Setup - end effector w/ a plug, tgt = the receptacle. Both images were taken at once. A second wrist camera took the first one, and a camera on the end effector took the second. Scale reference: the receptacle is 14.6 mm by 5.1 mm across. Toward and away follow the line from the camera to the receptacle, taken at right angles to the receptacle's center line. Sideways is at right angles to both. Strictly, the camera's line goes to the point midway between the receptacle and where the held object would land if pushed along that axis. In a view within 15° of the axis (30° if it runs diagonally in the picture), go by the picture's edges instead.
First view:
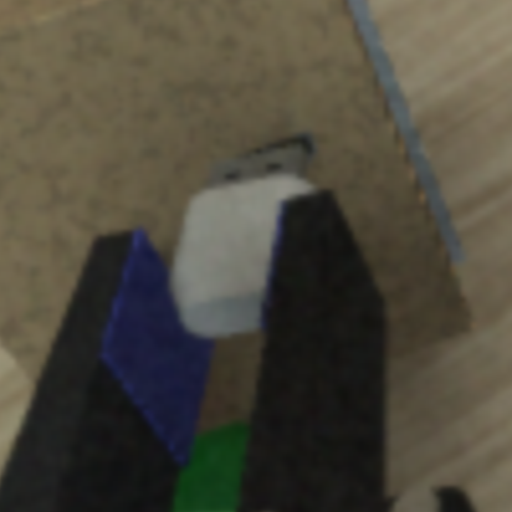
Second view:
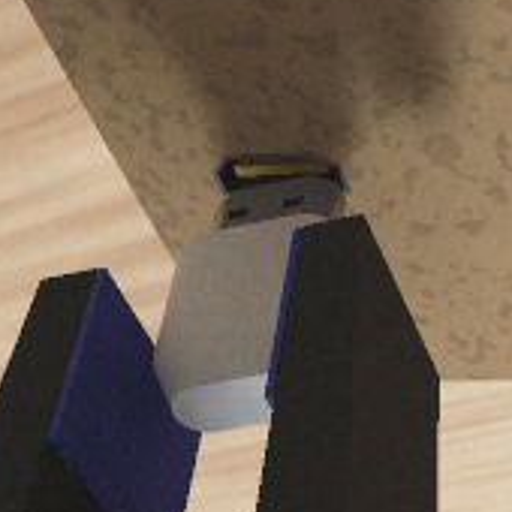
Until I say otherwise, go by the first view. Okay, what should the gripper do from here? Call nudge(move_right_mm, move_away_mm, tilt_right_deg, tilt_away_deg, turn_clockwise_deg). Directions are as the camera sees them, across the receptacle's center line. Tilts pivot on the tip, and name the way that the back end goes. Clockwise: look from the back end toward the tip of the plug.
nudge(0.5, 1.6, 14, -3, 0)
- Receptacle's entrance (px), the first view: [266, 164]
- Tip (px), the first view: [262, 163]
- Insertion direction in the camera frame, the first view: [-0.28, -0.60, 0.75]
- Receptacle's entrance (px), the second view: [278, 174]
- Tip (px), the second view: [278, 196]
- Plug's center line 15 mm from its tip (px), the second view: [260, 293]
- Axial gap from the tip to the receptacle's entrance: 1.8 mm
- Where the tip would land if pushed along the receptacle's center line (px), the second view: [284, 185]
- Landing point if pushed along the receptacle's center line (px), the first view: [261, 156]

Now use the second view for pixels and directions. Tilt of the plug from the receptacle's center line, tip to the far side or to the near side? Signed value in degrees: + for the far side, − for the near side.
+8.6

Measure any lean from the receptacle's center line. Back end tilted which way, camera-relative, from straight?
Toward the camera.
